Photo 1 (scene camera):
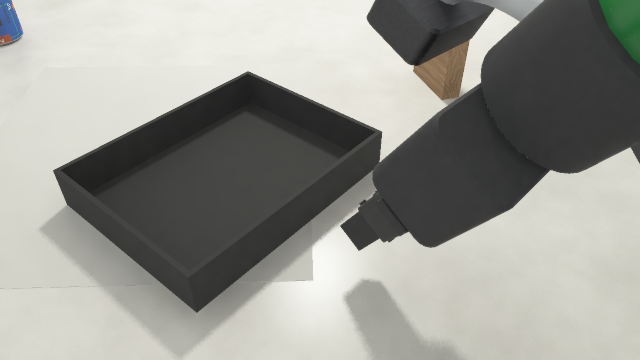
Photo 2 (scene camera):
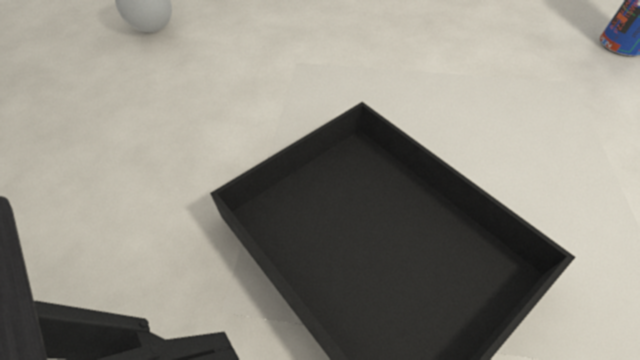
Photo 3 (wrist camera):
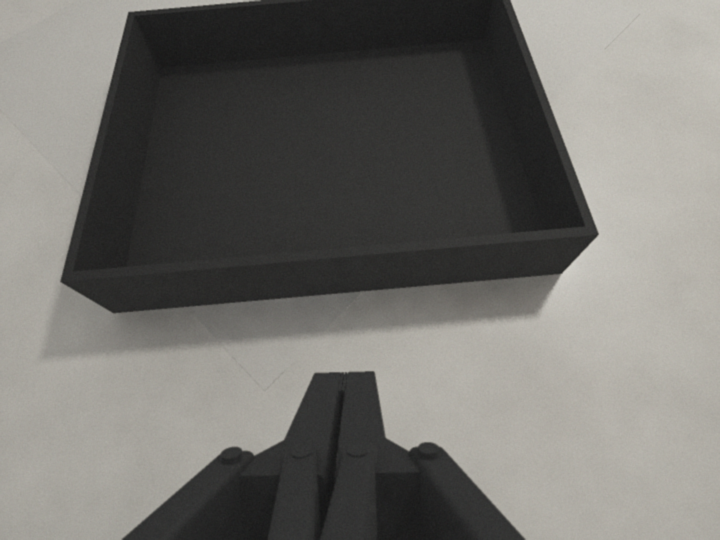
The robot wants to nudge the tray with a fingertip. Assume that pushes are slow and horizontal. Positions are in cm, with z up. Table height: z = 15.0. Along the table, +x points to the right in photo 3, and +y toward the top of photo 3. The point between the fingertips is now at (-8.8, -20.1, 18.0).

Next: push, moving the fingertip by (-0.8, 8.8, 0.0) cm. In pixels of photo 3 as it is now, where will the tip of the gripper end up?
(331, 190)

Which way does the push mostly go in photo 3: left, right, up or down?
up

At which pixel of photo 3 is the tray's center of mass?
(327, 141)

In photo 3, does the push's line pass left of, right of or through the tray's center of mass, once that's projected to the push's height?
Through it

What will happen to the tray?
It slides along with almost no turn.
